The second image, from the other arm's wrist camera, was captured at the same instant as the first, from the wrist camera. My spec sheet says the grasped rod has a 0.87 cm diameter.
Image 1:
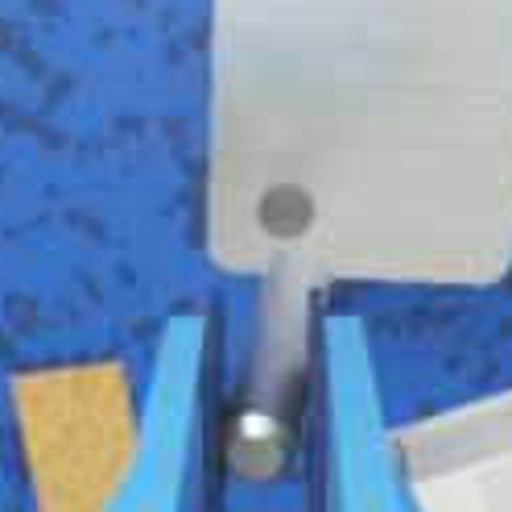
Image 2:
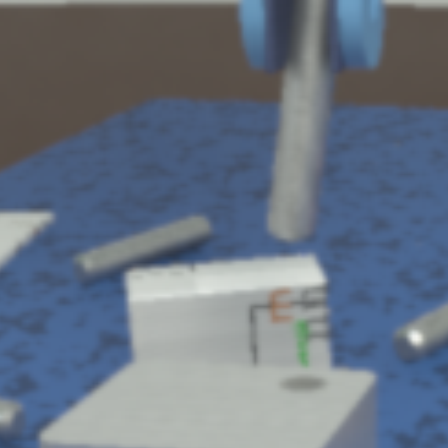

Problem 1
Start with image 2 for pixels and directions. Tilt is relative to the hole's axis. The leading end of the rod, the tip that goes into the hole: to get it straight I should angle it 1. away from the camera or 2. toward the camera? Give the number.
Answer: 1

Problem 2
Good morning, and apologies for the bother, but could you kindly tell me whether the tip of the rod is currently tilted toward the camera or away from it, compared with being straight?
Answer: Toward

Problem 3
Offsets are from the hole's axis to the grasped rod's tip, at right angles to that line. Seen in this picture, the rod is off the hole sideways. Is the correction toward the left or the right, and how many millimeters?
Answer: Toward the right, 2 mm

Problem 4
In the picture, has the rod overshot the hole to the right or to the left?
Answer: It has overshot to the left.

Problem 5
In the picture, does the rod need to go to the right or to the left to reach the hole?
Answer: It needs to go to the right.

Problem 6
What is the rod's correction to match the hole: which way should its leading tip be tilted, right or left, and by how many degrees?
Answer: Right, 8 degrees

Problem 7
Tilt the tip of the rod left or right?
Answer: Right
